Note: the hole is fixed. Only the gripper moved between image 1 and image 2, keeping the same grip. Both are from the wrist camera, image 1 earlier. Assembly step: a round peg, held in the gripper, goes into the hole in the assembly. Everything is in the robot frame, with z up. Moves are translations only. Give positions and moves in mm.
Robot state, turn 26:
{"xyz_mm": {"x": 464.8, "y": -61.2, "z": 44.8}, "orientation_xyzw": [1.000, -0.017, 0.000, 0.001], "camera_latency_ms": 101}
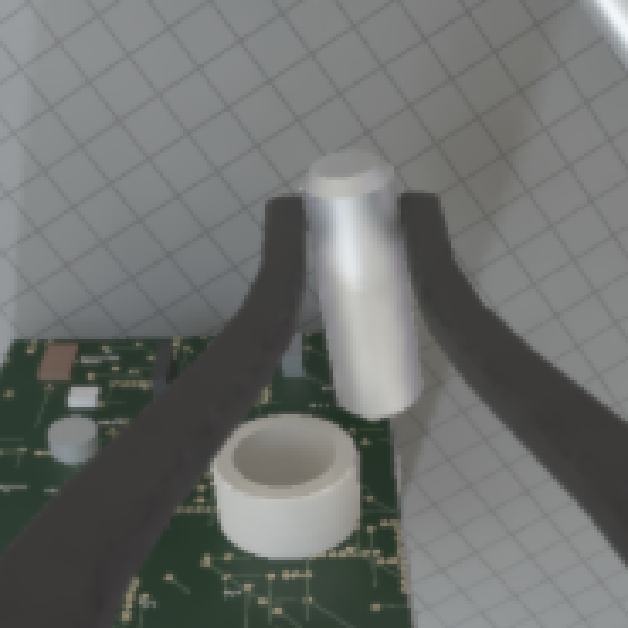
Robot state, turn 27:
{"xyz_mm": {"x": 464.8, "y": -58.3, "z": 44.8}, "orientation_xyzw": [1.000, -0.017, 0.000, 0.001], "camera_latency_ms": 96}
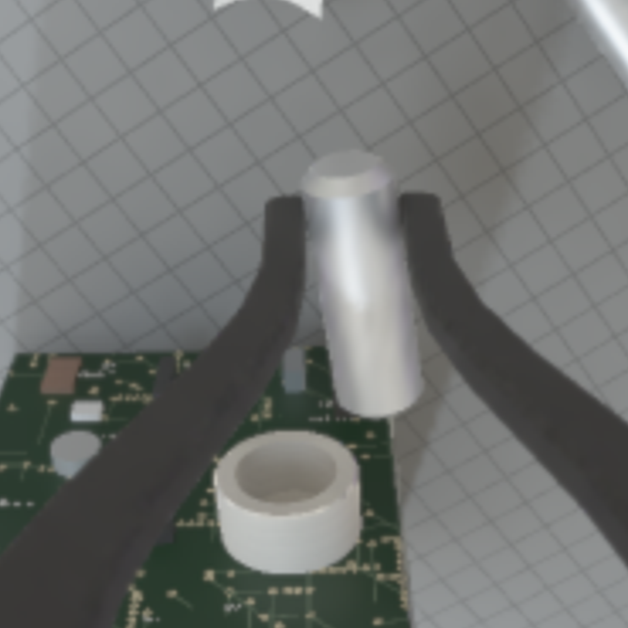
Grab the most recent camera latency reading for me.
96 ms
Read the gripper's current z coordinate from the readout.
44.8 mm
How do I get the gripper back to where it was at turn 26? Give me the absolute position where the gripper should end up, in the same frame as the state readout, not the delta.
{"x": 464.8, "y": -61.2, "z": 44.8}
